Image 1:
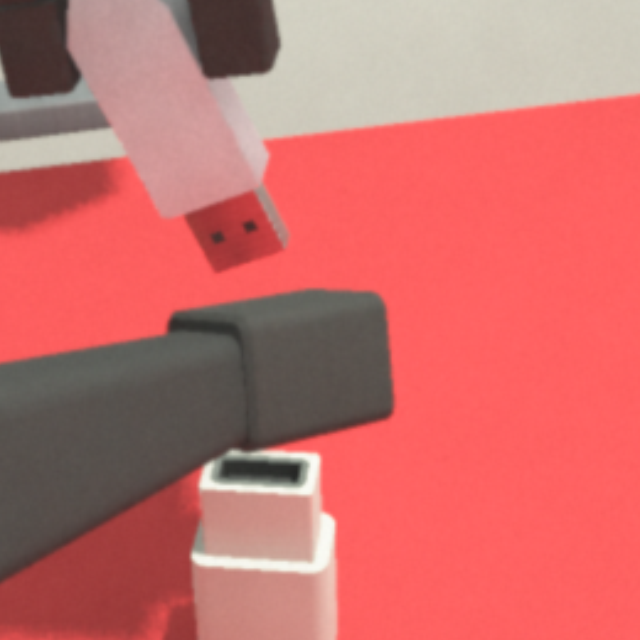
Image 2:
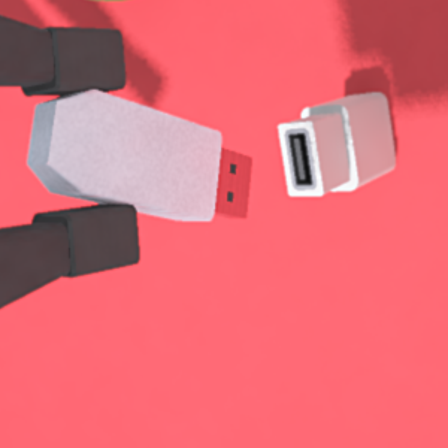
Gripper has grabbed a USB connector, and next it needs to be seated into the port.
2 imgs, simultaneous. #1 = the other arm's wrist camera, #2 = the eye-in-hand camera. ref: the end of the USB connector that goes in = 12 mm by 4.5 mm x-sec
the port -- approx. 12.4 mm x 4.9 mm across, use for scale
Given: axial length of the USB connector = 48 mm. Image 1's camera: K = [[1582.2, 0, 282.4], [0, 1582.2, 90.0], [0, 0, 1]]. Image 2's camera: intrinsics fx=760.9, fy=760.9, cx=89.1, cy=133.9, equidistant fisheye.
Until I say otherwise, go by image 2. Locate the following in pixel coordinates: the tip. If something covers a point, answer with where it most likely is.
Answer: (241, 188)

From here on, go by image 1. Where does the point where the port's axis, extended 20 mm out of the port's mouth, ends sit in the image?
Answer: (254, 360)

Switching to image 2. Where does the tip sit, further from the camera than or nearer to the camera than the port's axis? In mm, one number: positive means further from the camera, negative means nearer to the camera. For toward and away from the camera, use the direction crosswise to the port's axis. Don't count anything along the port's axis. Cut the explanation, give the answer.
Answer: -8.2

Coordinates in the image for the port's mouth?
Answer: (300, 159)

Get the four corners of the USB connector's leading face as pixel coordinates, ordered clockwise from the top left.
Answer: (235, 158), (253, 157), (247, 219), (229, 219)

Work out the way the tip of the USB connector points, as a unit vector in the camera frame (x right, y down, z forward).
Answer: [0.77, 0.22, 0.60]

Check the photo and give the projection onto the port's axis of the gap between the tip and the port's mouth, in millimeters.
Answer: 33.0 mm

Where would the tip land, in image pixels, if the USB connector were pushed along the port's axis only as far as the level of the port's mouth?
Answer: (329, 154)

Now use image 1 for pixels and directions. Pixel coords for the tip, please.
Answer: (253, 255)

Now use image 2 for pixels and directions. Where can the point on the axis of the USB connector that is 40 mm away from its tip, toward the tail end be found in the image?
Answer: (80, 144)

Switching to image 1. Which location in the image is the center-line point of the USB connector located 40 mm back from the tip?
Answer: (129, 25)

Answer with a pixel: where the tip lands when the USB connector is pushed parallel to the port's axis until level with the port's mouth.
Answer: (262, 437)

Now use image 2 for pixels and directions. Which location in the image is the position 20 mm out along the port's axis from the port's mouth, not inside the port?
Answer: (249, 178)

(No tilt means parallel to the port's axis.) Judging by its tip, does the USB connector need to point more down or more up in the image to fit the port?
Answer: up

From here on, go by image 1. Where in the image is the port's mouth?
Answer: (260, 471)

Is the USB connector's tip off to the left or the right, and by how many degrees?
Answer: The right, 23.0°
